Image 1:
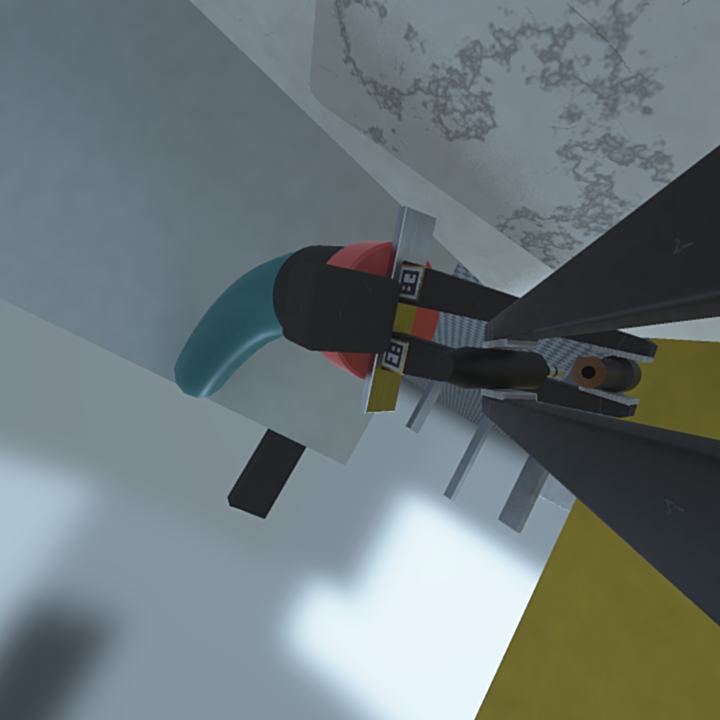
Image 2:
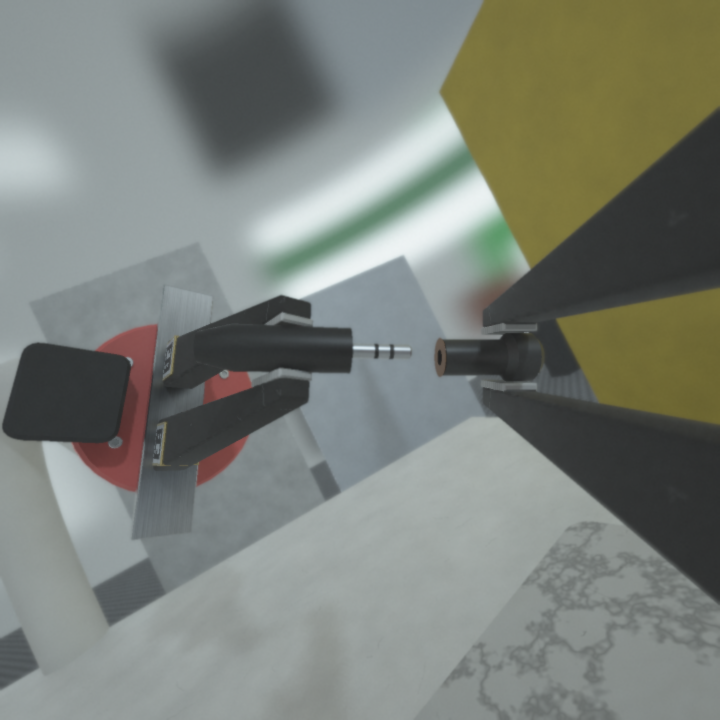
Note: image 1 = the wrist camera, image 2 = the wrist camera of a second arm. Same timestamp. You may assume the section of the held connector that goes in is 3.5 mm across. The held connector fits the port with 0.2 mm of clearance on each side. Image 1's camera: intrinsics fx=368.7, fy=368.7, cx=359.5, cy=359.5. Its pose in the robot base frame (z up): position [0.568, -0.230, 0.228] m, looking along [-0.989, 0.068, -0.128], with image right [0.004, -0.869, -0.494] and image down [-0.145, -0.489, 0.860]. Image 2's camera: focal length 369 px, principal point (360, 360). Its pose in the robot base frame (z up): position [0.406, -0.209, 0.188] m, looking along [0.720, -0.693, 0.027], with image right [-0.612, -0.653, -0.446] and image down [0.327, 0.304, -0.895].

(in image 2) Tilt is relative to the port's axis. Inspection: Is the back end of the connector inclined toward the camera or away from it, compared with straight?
The back end is inclined 4° toward the camera.
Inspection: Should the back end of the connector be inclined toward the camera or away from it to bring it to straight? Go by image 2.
The back end should be inclined 4° away from the camera.
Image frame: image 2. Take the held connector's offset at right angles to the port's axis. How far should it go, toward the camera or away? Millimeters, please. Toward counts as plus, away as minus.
-4 mm
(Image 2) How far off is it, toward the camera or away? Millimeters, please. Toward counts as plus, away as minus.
+4 mm
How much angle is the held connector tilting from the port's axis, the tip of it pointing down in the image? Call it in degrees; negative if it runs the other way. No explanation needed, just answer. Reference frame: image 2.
2
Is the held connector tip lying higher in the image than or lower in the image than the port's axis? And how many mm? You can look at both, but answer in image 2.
1 mm higher
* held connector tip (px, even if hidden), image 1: (560, 371)
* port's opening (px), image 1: (588, 372)
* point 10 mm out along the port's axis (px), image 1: (571, 371)
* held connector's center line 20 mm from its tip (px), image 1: (516, 369)
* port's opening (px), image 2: (439, 357)
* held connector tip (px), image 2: (410, 352)
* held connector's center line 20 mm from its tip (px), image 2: (323, 350)
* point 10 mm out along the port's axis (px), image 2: (399, 357)
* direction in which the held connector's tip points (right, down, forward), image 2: [0.99, 0.02, 0.14]
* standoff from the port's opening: 8 mm
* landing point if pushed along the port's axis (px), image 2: (444, 352)
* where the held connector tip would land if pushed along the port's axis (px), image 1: (573, 372)
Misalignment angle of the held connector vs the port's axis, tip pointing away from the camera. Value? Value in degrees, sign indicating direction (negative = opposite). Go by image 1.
-4
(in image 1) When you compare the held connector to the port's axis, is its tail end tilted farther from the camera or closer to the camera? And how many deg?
4 deg farther
